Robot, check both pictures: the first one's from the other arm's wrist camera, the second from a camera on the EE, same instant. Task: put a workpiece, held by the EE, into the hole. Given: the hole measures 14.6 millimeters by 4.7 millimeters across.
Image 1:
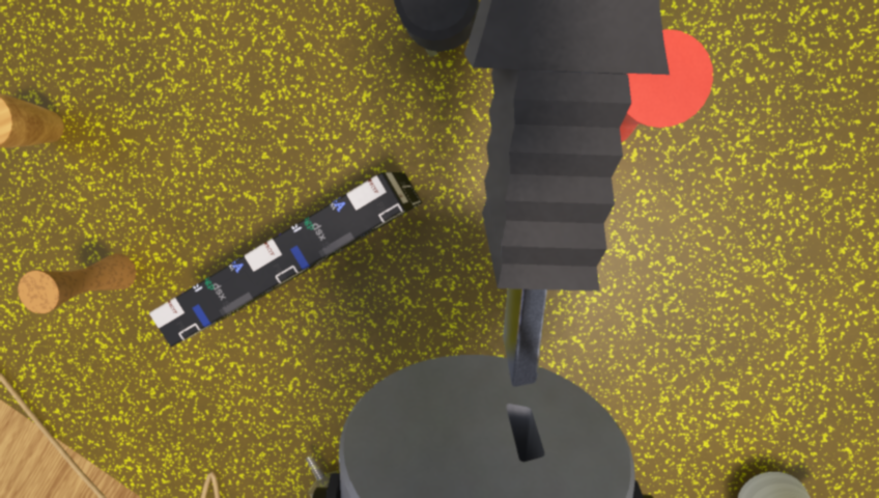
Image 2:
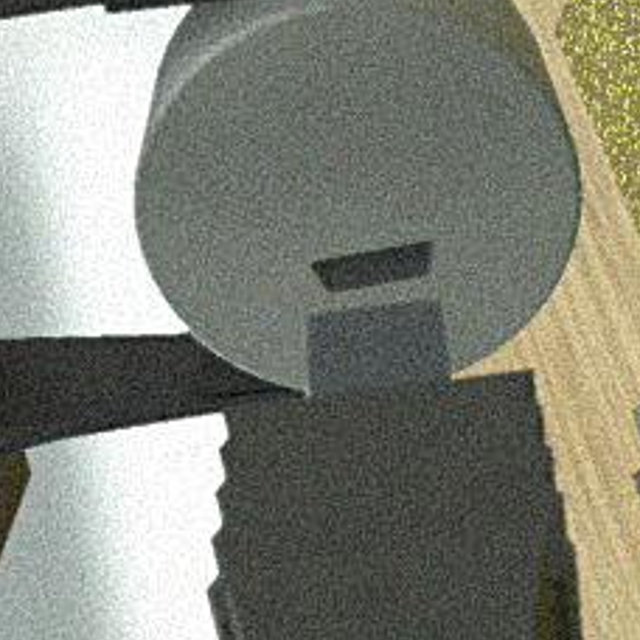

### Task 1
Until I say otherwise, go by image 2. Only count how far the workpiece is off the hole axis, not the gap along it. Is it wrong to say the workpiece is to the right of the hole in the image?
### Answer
Yes
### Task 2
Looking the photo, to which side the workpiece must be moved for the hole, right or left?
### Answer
Right
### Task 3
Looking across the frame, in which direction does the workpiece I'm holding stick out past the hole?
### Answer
To the left.
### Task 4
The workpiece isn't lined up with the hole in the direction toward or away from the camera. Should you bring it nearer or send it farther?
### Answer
Farther
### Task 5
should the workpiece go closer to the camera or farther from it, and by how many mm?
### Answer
farther from the camera, 2 mm
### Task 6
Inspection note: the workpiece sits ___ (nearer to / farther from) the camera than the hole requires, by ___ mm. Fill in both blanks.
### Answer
Nearer to, 2 mm
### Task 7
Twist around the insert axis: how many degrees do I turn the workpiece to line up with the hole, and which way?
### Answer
3°, counterclockwise
